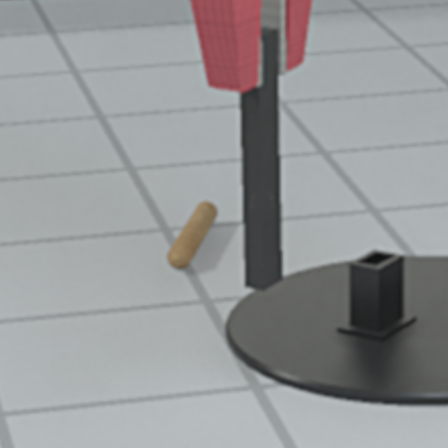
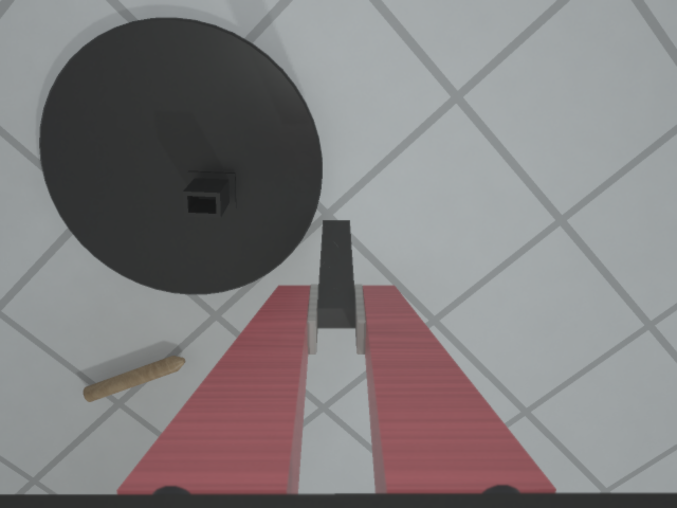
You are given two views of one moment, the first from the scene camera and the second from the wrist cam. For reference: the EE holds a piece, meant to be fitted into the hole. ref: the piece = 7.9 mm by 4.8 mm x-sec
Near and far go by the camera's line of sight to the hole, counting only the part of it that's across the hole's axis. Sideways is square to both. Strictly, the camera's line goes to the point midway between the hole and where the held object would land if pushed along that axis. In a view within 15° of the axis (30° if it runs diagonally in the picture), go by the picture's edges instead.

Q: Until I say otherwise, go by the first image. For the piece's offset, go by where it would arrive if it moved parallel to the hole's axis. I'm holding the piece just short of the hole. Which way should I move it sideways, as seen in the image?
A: Right.
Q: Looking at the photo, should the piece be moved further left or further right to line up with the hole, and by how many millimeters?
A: Further right, 25 mm
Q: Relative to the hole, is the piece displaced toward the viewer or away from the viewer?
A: Toward the viewer
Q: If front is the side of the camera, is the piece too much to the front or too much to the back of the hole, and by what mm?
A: Too much to the front, 32 mm.
